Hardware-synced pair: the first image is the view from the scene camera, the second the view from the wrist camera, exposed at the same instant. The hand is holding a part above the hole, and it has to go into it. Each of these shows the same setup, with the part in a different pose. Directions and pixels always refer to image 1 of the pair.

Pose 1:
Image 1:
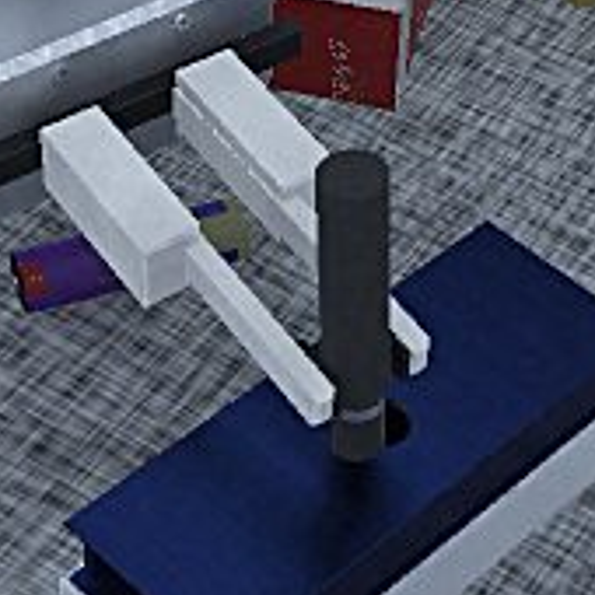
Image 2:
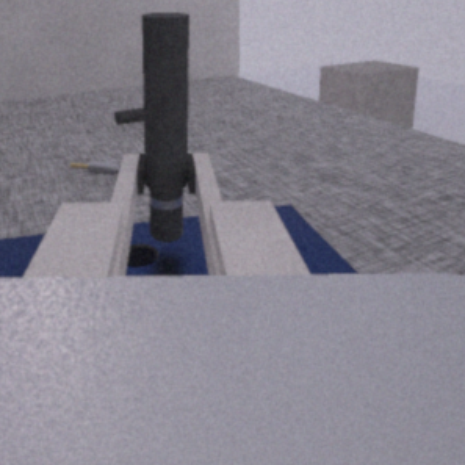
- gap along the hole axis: 5.6 mm

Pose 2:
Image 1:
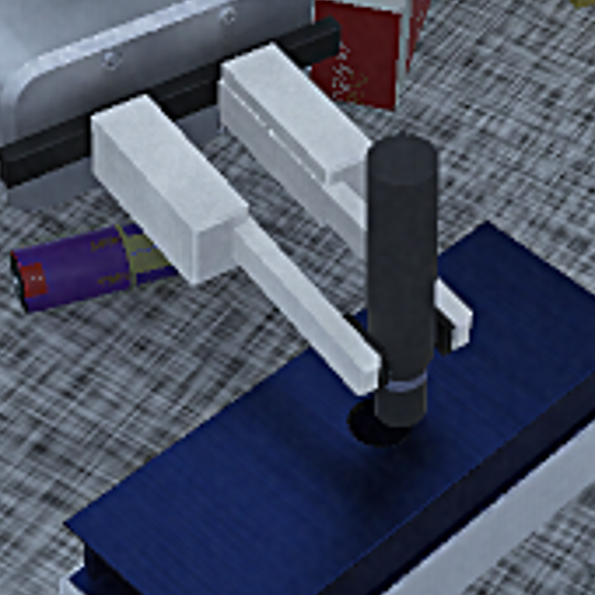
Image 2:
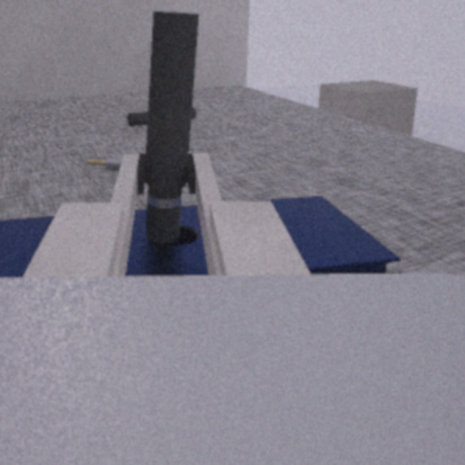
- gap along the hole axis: 0.5 mm

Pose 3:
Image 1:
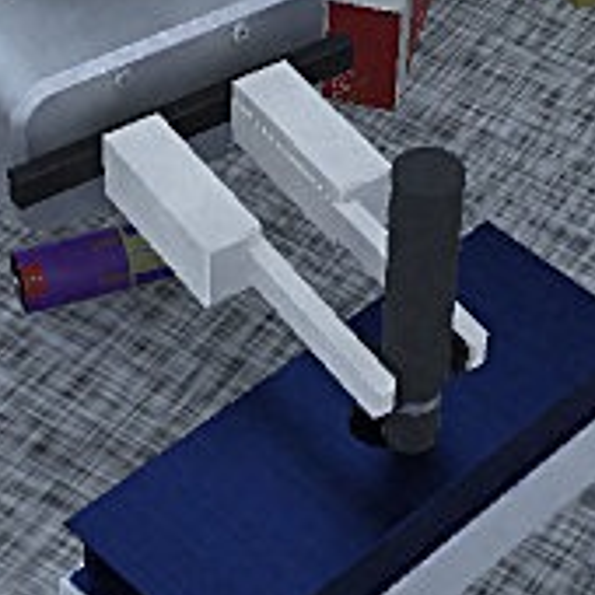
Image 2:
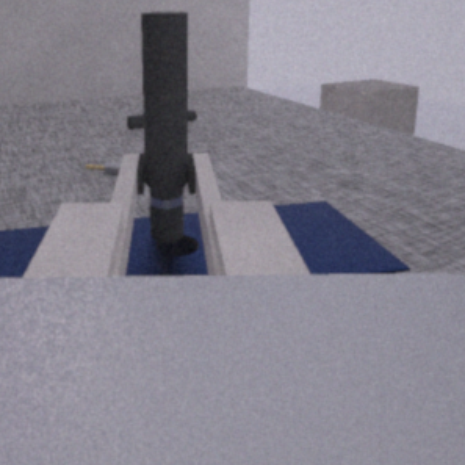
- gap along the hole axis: 0.4 mm
